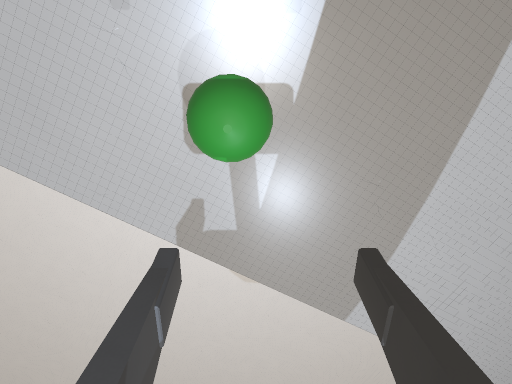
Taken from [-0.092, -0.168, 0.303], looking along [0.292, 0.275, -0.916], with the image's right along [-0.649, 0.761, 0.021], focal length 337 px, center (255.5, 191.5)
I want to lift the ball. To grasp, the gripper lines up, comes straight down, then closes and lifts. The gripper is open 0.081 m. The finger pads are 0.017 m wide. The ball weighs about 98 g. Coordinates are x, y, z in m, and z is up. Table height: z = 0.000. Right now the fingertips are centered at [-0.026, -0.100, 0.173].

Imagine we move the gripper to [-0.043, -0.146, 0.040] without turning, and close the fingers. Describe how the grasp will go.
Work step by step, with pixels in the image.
Open fingertips: [176, 116] and [281, 117]
Their height above the table: 0.040 m
Way in: clear.
The fingers overlap it by 0.028 m from their tips.
Width at the pads: 0.065 m
Once gripped, the pads press on it about 10° from head-on.
Weight: about 98 g
Center of mass: [230, 119], 0.003 m horizontally from the middle of where it's gripped
The pads can hold that.
Answer: It's held firmly, and lifts cleanly.

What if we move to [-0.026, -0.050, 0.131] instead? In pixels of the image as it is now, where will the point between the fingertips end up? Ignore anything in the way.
[325, 266]

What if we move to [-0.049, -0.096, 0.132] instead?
[296, 199]

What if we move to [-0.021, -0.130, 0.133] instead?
[218, 200]

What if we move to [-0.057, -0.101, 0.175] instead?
[314, 221]
